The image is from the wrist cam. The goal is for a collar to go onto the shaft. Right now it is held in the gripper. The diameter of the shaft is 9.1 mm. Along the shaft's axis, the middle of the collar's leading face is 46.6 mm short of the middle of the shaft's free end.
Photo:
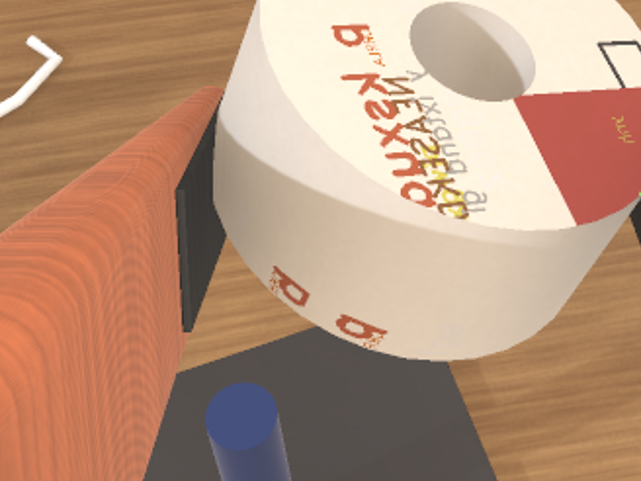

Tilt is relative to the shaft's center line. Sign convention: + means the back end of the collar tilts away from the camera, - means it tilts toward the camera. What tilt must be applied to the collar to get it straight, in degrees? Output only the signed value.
-2

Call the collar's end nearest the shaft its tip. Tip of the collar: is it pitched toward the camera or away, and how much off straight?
Toward, 2°

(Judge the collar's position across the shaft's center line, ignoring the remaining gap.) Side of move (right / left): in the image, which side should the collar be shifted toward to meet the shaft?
Left

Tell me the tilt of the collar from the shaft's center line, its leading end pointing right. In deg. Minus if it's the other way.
-20

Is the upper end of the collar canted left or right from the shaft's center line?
Right

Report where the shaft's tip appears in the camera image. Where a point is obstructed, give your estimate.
[241, 415]

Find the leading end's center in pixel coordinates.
[401, 187]

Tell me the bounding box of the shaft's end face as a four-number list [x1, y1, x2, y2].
[205, 382, 277, 450]

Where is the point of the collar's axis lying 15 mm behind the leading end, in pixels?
[451, 91]

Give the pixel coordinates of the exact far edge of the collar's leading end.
[370, 44]

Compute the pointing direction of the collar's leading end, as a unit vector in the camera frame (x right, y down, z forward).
[-0.33, 0.68, 0.66]
